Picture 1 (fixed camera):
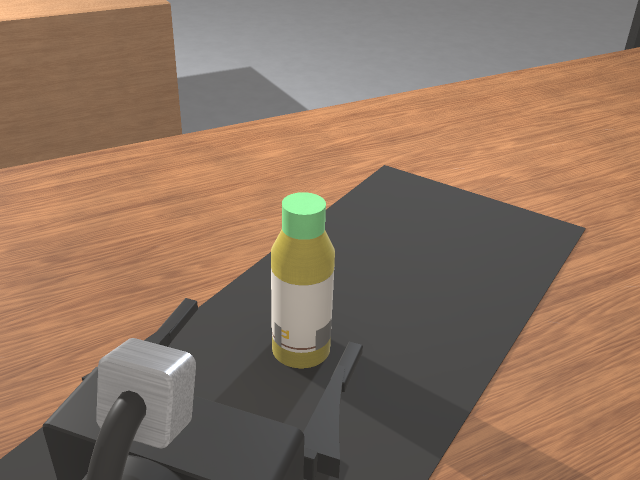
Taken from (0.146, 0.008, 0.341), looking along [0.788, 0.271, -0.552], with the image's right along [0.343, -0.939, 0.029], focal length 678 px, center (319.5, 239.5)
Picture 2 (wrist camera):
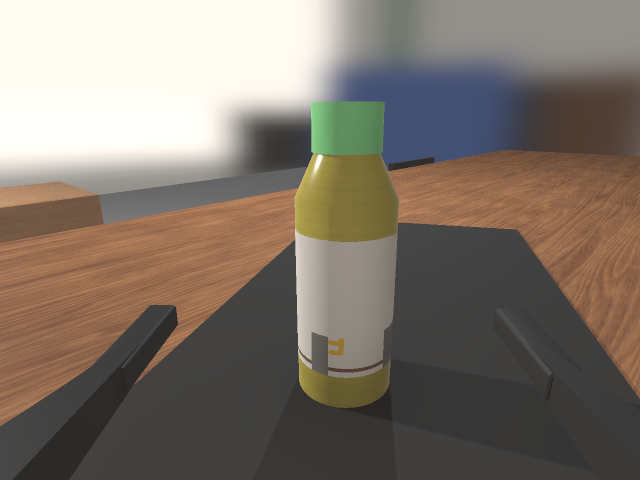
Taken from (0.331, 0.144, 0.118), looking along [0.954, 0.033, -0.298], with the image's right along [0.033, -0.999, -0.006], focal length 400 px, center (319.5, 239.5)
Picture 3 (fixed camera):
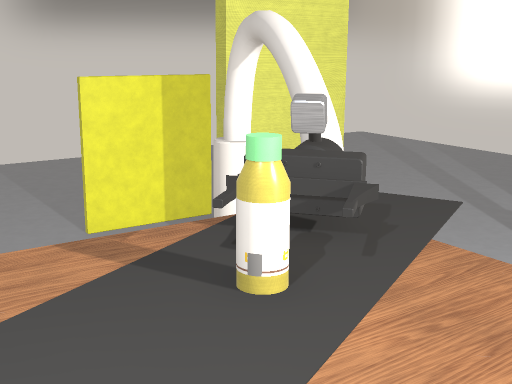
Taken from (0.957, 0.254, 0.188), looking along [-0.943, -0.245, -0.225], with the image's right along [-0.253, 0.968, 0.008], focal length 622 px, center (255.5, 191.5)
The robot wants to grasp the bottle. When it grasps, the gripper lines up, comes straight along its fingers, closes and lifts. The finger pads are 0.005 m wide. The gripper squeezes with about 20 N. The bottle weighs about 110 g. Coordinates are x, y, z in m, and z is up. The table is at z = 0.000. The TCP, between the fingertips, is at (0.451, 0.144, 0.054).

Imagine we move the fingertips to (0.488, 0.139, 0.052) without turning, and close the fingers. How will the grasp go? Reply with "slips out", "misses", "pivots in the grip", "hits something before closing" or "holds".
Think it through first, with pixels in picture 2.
Open fingertips: (224, 278) and (472, 280)
Their height above the table: 0.052 m
Way in: clear.
The fingers overlap it by 0.017 m from their tips.
Width at the pads: 0.040 m
Once gripped, the pads press on it about 15° from head-on.
Weight: about 110 g
Center of mass: (345, 270)
The pads can hold that.
Answer: holds

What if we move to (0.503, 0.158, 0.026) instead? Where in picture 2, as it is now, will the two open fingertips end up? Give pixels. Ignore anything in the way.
(196, 316) and (415, 318)

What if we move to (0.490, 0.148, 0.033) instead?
(208, 315) and (445, 318)

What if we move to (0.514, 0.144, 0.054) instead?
(225, 253) and (443, 254)

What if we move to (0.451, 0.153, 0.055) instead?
(150, 311) and (465, 315)
